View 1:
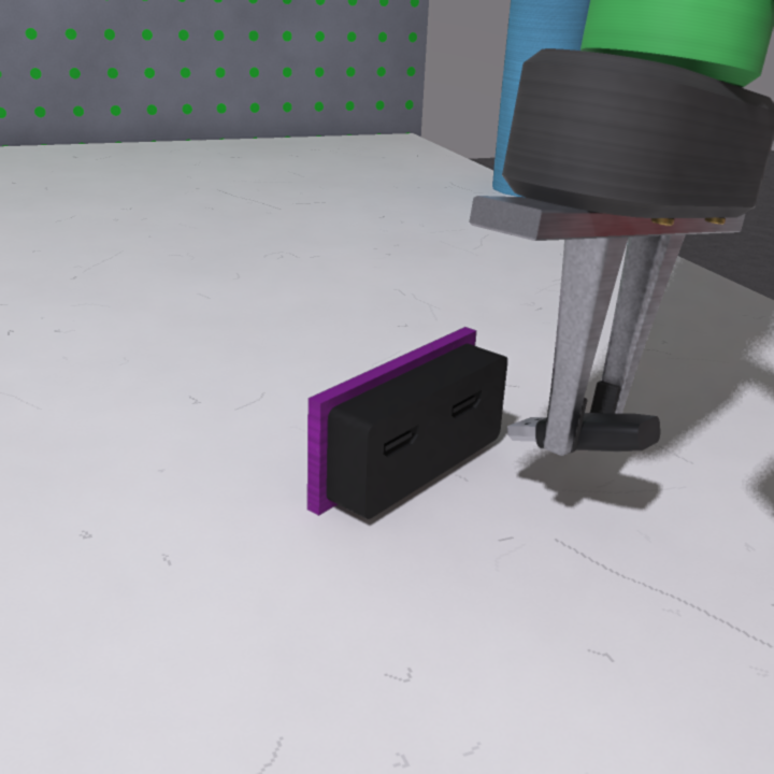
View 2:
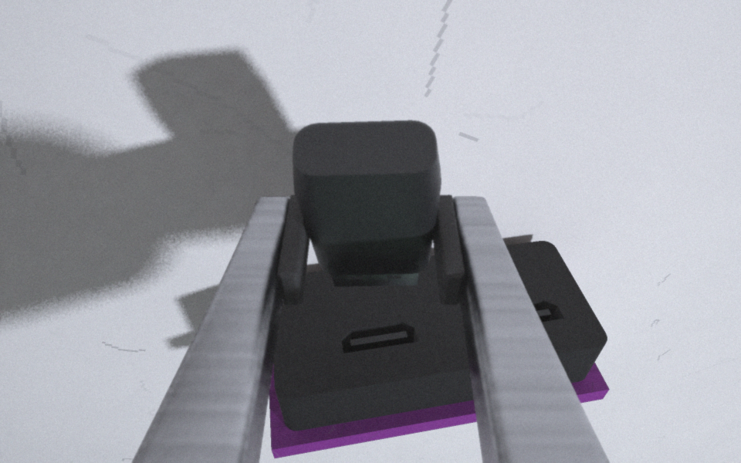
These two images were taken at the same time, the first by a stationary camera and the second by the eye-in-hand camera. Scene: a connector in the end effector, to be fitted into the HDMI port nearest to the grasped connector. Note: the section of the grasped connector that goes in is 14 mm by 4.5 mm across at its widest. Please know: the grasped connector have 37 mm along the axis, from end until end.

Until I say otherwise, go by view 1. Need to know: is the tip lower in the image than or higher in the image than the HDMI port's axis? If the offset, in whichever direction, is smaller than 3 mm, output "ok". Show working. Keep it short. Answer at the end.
Tip at (519, 429), HDMI port at (466, 405)
Gap along the axis ≈ 17.7 mm
Pushed straight in, it lands at (467, 408)
Its miss has a component of 2.8 px toward the bottom of the picture
Scale that way ≈ 3.48 px/mm
Offset = 2.8 / 3.48 = 0.8 mm
Final answer: ok
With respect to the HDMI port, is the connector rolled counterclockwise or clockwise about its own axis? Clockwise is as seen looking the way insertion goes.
clockwise
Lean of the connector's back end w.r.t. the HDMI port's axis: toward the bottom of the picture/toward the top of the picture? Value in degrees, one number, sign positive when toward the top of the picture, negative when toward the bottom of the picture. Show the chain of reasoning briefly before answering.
Tip at (519, 429)
30 mm back along its center line: (623, 432)
If it were straight, that would be at (618, 467)
The difference has a component of 34.7 px toward the top of the picture
At about 3.87 px/mm, that's 34.7 / 3.87 = 9.0 mm
Its back end leans asin(9.0 / 30) = 17° that way, so its tip points toward the bottom of the picture
Final answer: +17
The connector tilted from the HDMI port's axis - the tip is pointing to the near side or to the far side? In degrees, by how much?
far side, 4°
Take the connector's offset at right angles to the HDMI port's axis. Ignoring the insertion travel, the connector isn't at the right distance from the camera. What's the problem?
It's too far from the camera.
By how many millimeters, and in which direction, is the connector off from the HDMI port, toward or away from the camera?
1.0 mm away from the camera
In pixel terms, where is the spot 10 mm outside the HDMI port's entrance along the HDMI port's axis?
(495, 416)
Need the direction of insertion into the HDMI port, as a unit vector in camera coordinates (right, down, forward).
[-0.77, -0.31, 0.56]
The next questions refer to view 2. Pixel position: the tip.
(375, 274)
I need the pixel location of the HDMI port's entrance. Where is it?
(378, 336)
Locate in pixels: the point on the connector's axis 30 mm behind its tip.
(367, 181)
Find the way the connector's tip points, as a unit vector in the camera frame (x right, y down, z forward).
[0.04, 0.45, 0.89]
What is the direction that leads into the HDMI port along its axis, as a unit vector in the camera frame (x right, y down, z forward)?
[0.00, 0.70, 0.71]
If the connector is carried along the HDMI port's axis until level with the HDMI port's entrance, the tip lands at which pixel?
(375, 331)
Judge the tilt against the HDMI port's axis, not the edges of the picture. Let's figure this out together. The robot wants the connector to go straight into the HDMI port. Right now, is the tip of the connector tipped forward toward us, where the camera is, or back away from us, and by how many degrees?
Back away from us, 18 degrees.
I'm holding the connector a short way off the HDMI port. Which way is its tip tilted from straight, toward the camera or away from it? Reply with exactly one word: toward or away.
away
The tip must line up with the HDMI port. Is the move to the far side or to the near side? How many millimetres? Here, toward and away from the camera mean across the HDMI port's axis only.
near side, 1.1 mm
